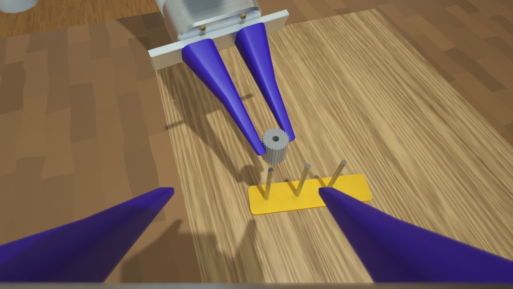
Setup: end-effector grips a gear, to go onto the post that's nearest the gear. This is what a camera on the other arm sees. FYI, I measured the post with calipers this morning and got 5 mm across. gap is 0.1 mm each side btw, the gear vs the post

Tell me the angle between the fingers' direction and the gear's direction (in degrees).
68°
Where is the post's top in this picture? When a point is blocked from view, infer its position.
x=270, y=169
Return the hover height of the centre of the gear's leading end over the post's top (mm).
26.7 mm
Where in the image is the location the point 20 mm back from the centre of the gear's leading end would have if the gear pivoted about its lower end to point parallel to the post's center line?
x=275, y=140
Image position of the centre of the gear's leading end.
x=273, y=154
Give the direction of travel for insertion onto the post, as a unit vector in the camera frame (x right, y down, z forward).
[-0.03, 0.55, 0.83]
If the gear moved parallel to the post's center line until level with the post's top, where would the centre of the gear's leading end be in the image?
x=270, y=169
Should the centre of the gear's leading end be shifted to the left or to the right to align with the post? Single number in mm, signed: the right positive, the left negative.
+0.1
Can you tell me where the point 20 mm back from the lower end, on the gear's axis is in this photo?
x=275, y=140
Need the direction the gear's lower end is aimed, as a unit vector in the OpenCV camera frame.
[-0.03, 0.56, 0.83]
